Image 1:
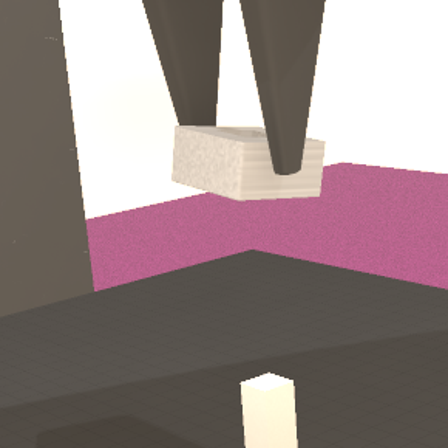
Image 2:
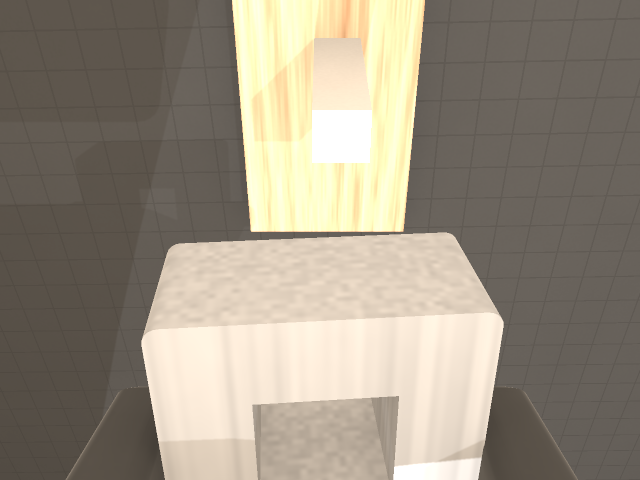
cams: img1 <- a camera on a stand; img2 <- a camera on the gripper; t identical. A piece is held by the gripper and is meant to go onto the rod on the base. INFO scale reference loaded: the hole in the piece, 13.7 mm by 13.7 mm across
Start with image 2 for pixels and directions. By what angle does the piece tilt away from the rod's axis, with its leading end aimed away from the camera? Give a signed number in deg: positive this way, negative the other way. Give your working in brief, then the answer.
If it were straight, the piece would be seen about 46° from end-on
It's seen about 39° from end-on
Its back end leans 46 - 39 = 7° towards the camera, so its leading end points away from the camera
Final answer: 7

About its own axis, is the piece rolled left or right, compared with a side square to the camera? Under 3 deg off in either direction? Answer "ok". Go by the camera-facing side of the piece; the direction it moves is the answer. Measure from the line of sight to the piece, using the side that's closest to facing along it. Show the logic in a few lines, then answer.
Across its leading end, its midline runs from [182, 360] to [445, 346]
Square to the camera, that would run from [183, 368] to [445, 338]
So it's rolled about 4° right
Final answer: Right

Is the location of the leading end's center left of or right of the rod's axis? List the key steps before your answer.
Leading end at [315, 353], rod at [341, 137]
Gap along the axis ≈ 58.4 mm
Pushed straight on, it lands at [317, 135]
Its miss has a component of 23.5 px left
Scale that way ≈ 5.06 px/mm
Offset = 23.5 / 5.06 = 4.6 mm
Final answer: Left

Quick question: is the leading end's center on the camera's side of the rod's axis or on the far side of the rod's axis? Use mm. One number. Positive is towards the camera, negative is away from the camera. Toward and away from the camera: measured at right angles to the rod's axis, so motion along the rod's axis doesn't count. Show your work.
Image 2: leading end at [315, 353], rod at [341, 137]
Image 1: leading end at [245, 188], rod at [266, 381]
Let g be the gap along the axis, d the offset away from image 2's camera, and s the offset to the right in image 2
s ≈ -4.6 mm
In image 2 it looks 25.4 mm out along the axis: 0.45 g + 0.89 d + 0.04 s = 25.4
In image 1 it looks 56.2 mm out along the axis: 0.94 g - 0.22 d - 0.26 s = 56.2
Solving: g = 58.3 mm, d = -0.8 mm
Final answer: 0.8
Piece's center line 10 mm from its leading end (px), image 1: [248, 153]
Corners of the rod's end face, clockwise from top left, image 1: [240, 382], [269, 372], [293, 381], [264, 391]
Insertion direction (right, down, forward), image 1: [0.06, 0.93, 0.37]
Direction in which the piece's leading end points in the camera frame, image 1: [-0.09, 0.93, 0.34]
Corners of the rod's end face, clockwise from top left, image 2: [312, 110], [372, 110], [369, 163], [312, 163]
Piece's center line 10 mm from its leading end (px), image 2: [321, 412]
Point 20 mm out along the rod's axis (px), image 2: [344, 190]
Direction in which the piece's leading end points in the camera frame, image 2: [-0.08, -0.46, 0.88]
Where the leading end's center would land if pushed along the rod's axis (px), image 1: [258, 378]

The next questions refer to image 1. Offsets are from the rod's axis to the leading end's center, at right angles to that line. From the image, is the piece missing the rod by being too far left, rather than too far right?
Yes
